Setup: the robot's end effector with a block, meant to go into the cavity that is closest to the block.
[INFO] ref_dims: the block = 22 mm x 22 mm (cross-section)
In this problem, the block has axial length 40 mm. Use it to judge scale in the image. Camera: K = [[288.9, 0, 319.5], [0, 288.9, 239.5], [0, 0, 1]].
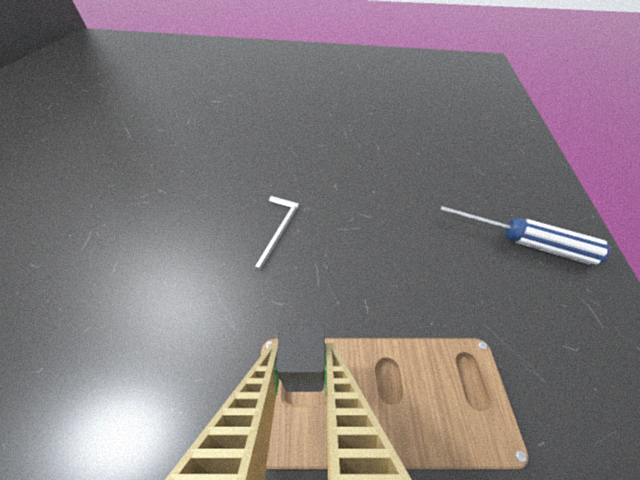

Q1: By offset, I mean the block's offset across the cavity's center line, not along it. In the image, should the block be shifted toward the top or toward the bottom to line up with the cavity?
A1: Toward the top
